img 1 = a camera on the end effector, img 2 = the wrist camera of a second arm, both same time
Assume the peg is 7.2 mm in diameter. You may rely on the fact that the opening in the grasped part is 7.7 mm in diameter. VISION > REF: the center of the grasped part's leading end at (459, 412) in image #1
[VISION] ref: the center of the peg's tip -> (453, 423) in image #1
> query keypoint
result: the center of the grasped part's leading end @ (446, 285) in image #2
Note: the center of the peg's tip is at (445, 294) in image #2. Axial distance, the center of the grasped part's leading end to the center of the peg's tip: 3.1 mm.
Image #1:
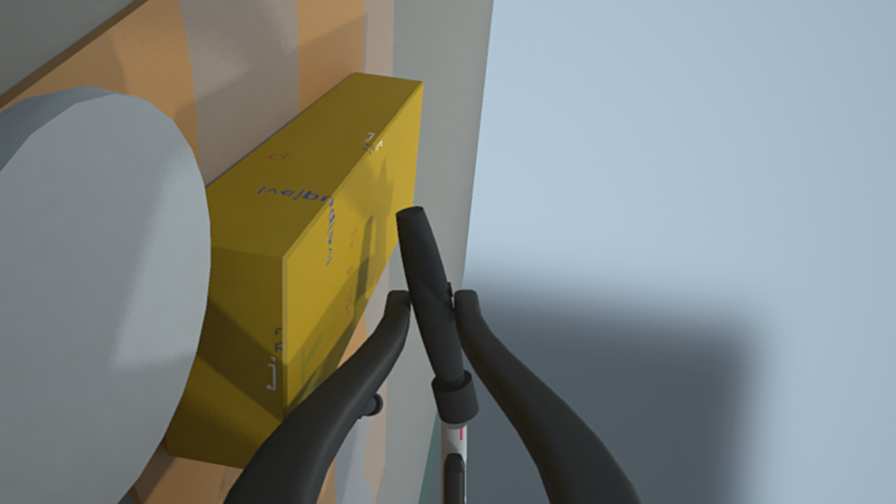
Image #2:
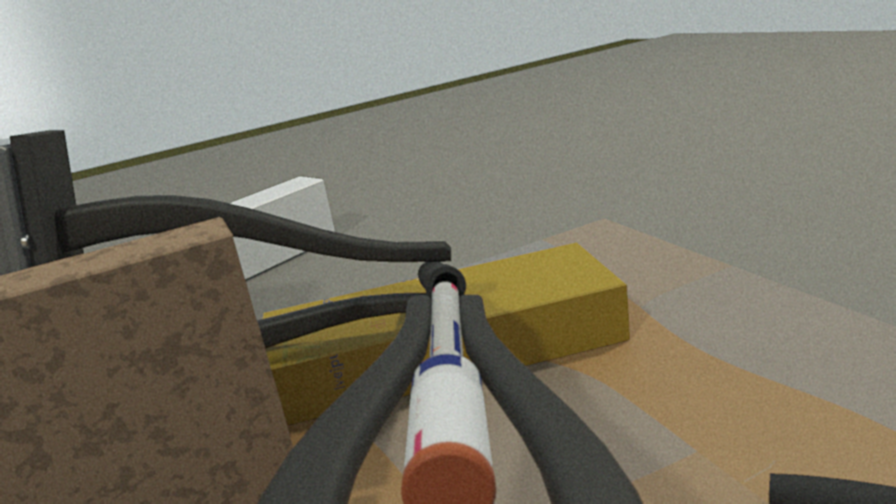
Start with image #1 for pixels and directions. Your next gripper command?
Tilt the grasped part's tail end 12° right and 7° farther from the camera, pivoting on its leading end. Shift the grasped part 2 mm left and 1 mm closer to the camera. Then push it straight on.
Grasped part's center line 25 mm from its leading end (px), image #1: (439, 334)
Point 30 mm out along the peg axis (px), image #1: (454, 321)
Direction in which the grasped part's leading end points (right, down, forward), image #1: [0.21, 0.91, 0.36]
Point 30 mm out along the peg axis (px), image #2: (444, 265)
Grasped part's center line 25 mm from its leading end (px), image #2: (437, 279)
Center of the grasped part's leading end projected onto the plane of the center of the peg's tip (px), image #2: (446, 289)
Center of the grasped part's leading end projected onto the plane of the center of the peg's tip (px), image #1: (459, 422)
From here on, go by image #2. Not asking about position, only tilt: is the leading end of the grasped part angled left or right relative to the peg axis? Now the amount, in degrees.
6° right
